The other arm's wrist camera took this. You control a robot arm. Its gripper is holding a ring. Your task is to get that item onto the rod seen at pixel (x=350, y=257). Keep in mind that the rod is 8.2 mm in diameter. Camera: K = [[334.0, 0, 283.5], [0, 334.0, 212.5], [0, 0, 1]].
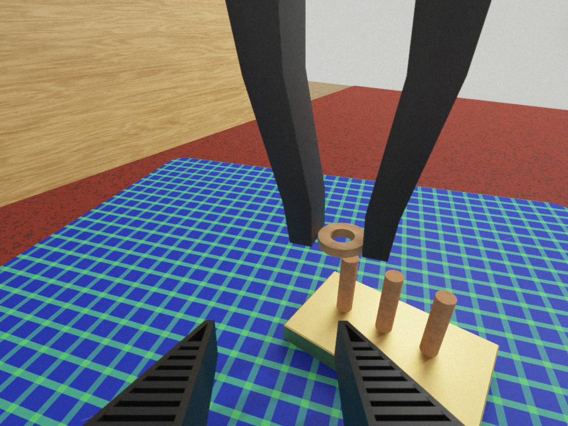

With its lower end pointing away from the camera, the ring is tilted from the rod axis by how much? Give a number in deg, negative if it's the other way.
-1
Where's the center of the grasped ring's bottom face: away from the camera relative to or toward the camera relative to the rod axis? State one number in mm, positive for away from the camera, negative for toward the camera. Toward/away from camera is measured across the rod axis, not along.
-19.3
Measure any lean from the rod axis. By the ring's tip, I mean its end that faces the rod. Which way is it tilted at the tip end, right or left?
right
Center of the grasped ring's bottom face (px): (342, 243)
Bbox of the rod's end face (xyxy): [341, 252, 359, 262]
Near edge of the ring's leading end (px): (340, 258)
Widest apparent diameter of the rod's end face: 18 px
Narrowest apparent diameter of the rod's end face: 11 px
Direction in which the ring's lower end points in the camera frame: [0.05, 0.87, 0.49]
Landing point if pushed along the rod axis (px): (337, 283)
